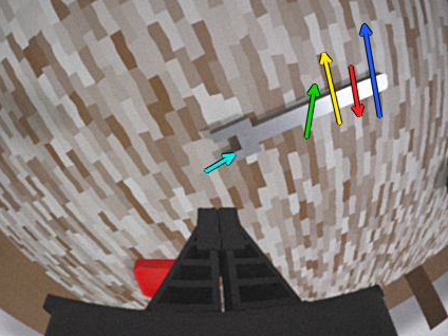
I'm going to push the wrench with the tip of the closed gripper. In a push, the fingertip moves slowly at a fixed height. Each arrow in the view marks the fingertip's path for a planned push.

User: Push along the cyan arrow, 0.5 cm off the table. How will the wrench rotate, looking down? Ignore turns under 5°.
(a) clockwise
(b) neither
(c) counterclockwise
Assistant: b
